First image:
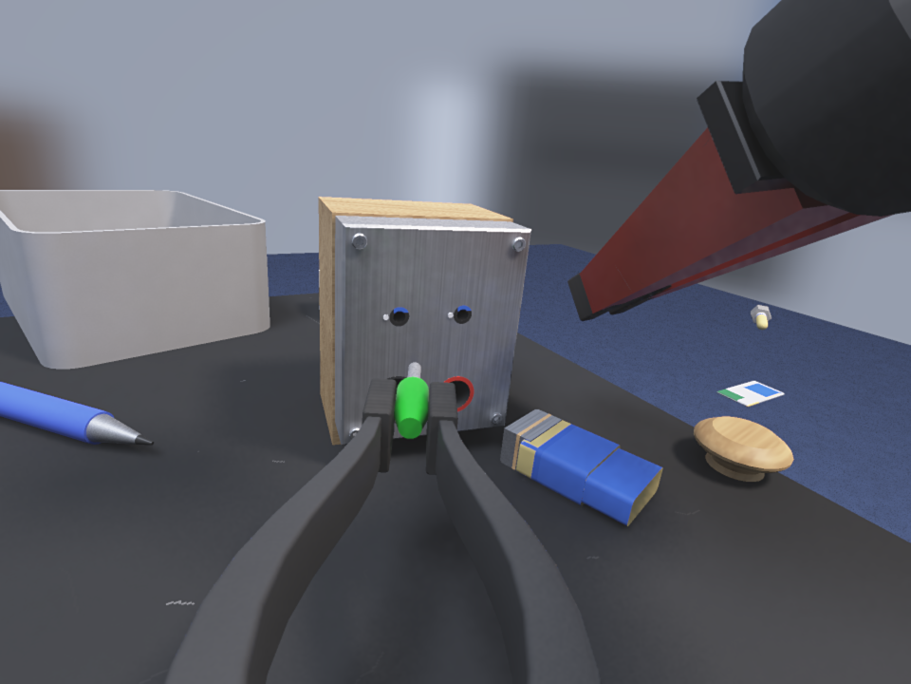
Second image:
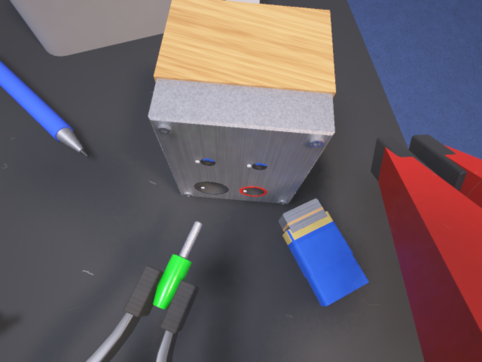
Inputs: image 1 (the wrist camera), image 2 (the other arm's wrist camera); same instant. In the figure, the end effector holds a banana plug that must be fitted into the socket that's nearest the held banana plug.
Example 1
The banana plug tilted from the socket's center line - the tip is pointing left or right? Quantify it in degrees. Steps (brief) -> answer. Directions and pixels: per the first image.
Tip at [414, 367]
30 mm back along its center line: [411, 410]
If it were straight, that would be at [443, 411]
The difference has a component of 31.4 px left
At about 3.52 px/mm, that's 31.4 / 3.52 = 8.9 mm
Its tail end leans asin(8.9 / 30) = 17° that way, so its tip points right
=> 17° right

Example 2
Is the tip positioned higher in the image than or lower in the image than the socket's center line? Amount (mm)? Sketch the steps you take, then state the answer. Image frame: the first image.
Tip at [414, 367], socket at [399, 316]
Gap along the axis ≈ 28.3 mm
Pushed straight in, it lands at [394, 336]
Its miss has a component of 19.0 px toward the bottom of the picture
Scale that way ≈ 2.49 px/mm
Offset = 19.0 / 2.49 = 7.6 mm
=> 7.6 mm lower

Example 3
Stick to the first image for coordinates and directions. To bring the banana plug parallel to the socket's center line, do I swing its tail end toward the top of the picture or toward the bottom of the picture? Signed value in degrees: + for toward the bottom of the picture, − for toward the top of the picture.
2
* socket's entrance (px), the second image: [207, 162]
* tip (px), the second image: [199, 222]
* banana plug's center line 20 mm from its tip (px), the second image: [180, 262]
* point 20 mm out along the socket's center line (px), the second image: [202, 201]
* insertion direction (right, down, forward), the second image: [0.07, -0.92, 0.39]
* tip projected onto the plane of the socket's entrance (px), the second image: [205, 168]
